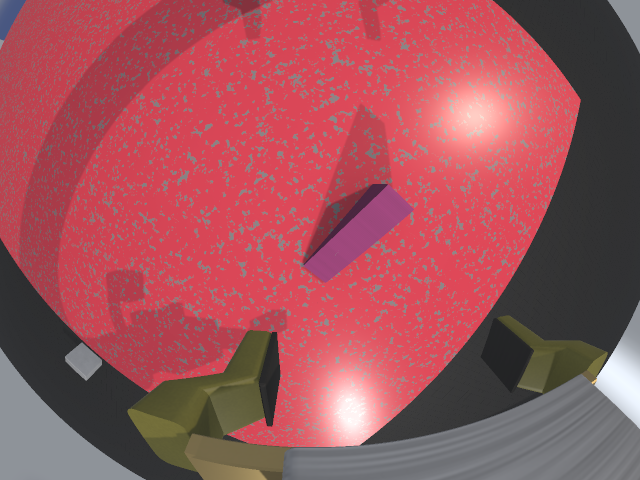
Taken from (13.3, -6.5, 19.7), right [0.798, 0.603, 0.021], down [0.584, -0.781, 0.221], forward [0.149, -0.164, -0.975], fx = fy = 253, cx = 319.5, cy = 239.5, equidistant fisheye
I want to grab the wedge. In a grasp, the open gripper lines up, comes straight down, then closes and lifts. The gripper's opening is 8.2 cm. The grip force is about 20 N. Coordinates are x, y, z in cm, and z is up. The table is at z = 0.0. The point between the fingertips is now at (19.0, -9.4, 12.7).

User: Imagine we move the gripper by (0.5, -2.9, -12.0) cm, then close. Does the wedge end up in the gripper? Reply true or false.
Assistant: false

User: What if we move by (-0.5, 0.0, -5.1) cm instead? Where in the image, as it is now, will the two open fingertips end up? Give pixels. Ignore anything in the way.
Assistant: (283, 288) and (432, 286)

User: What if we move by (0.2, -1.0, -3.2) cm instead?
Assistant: (279, 328) and (441, 322)

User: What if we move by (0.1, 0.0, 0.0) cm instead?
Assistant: (280, 355) and (487, 338)

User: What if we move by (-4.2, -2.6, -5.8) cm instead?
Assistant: (207, 279) and (351, 282)
